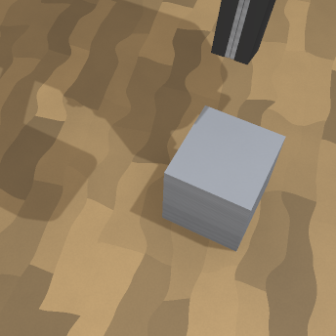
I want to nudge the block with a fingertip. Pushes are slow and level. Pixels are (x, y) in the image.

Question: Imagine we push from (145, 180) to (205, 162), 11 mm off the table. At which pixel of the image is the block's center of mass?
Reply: (220, 179)

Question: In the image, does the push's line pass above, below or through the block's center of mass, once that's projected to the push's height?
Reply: Above it

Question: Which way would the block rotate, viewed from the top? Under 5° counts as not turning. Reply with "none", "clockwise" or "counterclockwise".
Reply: clockwise
